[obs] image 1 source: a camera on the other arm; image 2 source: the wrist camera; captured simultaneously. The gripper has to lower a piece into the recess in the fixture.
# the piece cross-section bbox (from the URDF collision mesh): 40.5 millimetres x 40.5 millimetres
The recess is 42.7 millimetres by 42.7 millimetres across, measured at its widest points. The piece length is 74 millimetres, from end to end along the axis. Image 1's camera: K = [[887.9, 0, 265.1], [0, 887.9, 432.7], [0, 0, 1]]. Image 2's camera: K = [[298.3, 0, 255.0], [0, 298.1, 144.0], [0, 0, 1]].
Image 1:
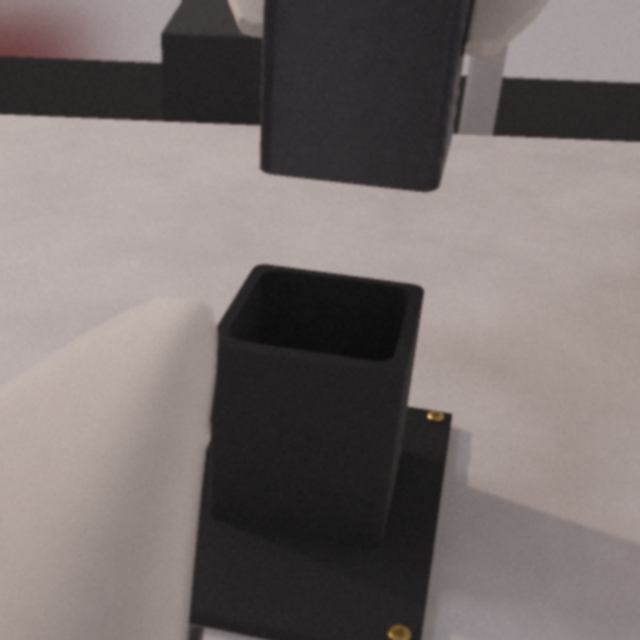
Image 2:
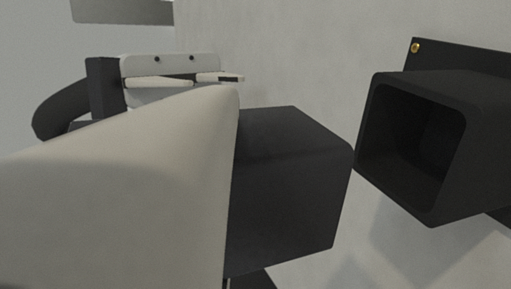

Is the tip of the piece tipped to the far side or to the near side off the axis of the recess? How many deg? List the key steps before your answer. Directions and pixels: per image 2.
Tip at (309, 172)
20 mm back along its center line: (259, 181)
If it were straight, that would be at (259, 181)
The difference has a component of 0.0 px to the near side
At about 1.06 px/mm, that's 0.0 / 1.06 = 0.0 mm
Its back end leans asin(0.0 / 20) = 0° that way
Answer: 0°
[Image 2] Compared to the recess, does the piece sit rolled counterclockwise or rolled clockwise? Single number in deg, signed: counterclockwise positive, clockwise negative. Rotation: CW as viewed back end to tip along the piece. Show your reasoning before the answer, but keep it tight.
Across its tip, its midline runs from (302, 216) to (318, 121)
Matched to the recess, that would run from (302, 216) to (318, 121)
So it's rolled about 0°
Answer: 0
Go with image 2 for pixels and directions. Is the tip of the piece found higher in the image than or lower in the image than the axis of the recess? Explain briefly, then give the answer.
Tip at (309, 172), recess at (400, 145)
Gap along the axis ≈ 42.5 mm
Pushed straight in, it lands at (396, 157)
Its miss has a component of 11.9 px toward the bottom of the picture
Scale that way ≈ 2.43 px/mm
Offset = 11.9 / 2.43 = 4.9 mm
Answer: lower
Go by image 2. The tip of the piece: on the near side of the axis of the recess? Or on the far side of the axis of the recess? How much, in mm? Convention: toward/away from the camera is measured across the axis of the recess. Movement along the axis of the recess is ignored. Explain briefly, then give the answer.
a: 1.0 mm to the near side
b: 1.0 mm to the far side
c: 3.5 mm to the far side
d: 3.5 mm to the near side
Image 2: tip at (309, 172), recess at (400, 145)
Image 1: tip at (359, 155), recess at (322, 312)
Let g be the gap along the axis, d the offset away from image 2's camera, and s the offset downward in image 2
s ≈ 4.9 mm
In image 2 it looks 31.3 mm out along the axis: 0.68 g + 0.73 d - 0.02 s = 31.3
In image 1 it looks 37.3 mm out along the axis: 0.89 g - 0.42 d + 0.2 s = 37.3
Solving: g = 42.4 mm, d = 3.5 mm
Answer: c
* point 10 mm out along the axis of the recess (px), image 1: (325, 277)
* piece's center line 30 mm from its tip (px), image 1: (372, 18)
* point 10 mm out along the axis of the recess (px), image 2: (381, 148)
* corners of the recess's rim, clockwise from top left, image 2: (376, 80), (471, 114), (428, 219), (355, 164)
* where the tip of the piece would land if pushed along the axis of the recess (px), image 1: (344, 315)
